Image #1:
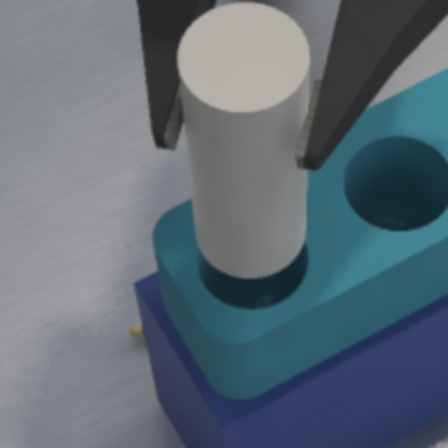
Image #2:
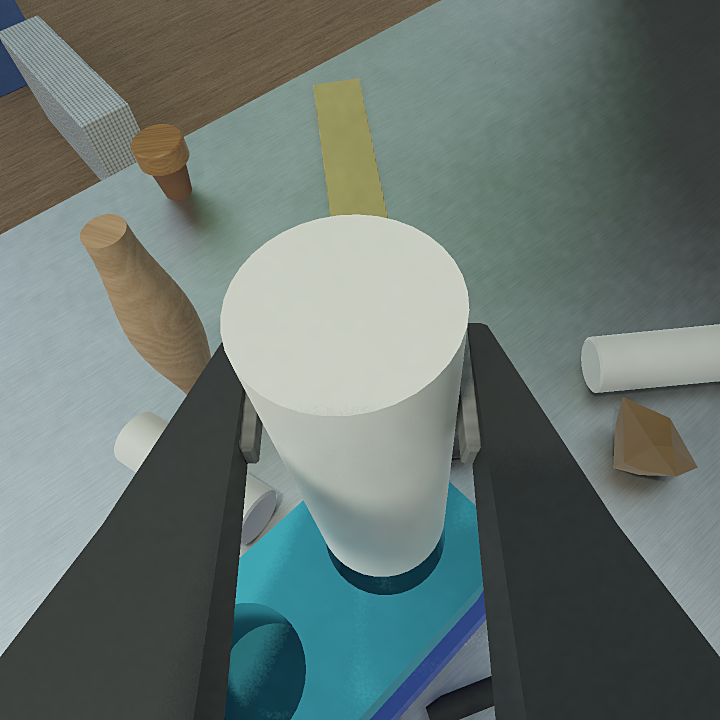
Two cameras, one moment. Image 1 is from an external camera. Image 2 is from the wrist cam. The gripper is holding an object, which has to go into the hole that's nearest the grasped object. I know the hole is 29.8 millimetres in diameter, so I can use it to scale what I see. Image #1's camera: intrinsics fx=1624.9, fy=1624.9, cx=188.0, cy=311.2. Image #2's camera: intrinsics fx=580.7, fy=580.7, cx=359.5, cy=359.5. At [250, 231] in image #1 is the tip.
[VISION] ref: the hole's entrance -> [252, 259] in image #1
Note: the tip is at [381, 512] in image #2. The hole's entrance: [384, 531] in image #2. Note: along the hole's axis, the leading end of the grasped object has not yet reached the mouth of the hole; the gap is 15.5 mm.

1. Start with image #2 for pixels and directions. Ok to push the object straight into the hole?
Yes. It's lined up and straight, so slide it straight in.
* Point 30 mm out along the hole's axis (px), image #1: [248, 202]
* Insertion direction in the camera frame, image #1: [0.06, 0.44, 0.90]
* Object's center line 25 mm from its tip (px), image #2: [374, 472]
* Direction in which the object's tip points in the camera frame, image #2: [0.09, 0.53, 0.85]
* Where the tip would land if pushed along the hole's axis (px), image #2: [384, 531]
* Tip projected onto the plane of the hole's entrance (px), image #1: [252, 259]

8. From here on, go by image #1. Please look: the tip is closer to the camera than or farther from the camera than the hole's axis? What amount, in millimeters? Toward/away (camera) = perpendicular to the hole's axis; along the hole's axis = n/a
0 mm
